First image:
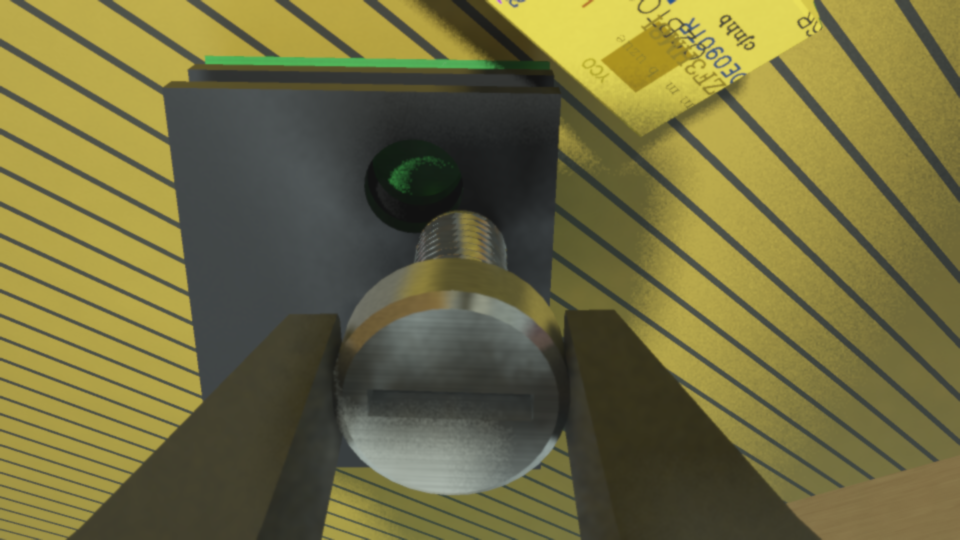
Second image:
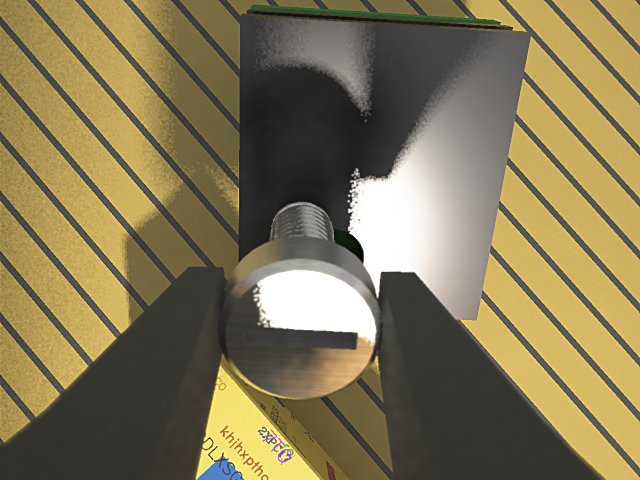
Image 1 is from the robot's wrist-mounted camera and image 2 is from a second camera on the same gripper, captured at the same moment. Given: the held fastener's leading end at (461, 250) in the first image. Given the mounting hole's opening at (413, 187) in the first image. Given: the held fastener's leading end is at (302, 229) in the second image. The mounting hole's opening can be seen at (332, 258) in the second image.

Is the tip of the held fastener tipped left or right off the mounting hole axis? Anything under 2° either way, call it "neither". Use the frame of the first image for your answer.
neither

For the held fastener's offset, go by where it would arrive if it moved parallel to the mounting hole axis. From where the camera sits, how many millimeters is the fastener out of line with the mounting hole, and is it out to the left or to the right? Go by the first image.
9.4 mm, to the right

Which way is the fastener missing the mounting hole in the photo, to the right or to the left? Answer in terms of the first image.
It's missing it to the right.

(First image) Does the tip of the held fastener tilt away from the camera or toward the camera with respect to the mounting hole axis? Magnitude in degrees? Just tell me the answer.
0°

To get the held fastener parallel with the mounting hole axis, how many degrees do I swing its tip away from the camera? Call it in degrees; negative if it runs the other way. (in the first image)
0

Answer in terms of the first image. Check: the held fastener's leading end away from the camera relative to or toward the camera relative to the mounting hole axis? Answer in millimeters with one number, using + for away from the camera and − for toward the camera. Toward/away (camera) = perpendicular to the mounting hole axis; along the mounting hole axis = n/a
9.1

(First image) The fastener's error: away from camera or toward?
Away from the camera.

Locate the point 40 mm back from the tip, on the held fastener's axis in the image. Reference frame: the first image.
(453, 366)

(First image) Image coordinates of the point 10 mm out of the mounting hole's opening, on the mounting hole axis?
(410, 207)

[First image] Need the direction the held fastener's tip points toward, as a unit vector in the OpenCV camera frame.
[0.01, -0.41, 0.91]

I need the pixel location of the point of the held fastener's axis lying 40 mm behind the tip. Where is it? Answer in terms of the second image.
(300, 310)

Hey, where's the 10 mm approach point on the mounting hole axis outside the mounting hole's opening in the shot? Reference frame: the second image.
(333, 276)

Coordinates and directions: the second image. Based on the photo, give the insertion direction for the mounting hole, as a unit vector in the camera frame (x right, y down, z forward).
[-0.01, -0.41, 0.91]

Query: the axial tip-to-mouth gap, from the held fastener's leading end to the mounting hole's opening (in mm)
4.5 mm

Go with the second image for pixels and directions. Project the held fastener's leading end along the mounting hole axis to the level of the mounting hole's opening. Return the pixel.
(302, 222)

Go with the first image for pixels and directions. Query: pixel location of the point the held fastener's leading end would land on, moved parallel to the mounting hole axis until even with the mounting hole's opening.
(461, 240)

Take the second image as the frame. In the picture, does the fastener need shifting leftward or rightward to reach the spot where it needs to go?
It needs shifting rightward.

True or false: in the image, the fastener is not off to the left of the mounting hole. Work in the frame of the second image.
False
